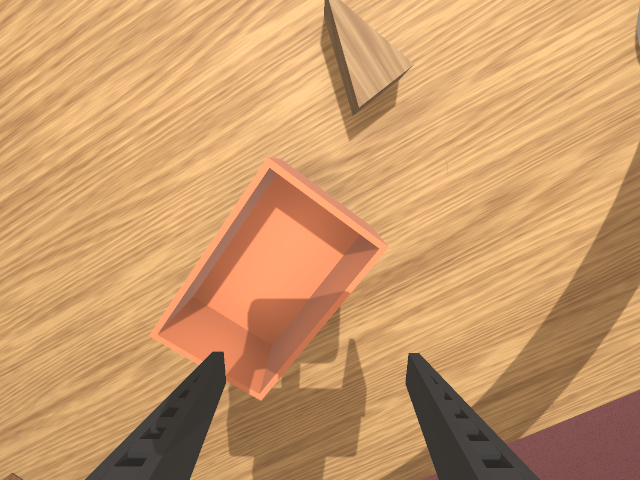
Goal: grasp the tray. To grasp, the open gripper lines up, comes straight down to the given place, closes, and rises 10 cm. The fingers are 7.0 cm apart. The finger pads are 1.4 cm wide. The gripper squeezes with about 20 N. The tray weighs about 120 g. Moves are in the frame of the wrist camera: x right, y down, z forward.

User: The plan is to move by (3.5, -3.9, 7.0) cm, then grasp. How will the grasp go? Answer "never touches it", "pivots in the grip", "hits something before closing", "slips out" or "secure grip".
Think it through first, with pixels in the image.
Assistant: Open fingertips: (318, 255) and (429, 256)
Their height above the table: 4.7 cm
Way in: clear.
The fingers overlap it by 1.0 cm from their tips.
Width at the pads: 1.6 cm
Once gripped, the pads press on it head-on.
Weight: about 120 g
Center of mass: (272, 272), 7.0 cm horizontally from the middle of where it's gripped
The pads can hold that.
Answer: secure grip

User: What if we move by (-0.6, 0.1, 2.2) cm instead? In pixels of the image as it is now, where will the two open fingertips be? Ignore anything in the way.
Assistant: (228, 347) and (380, 348)

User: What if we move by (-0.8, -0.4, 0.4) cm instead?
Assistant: (209, 351) and (384, 352)
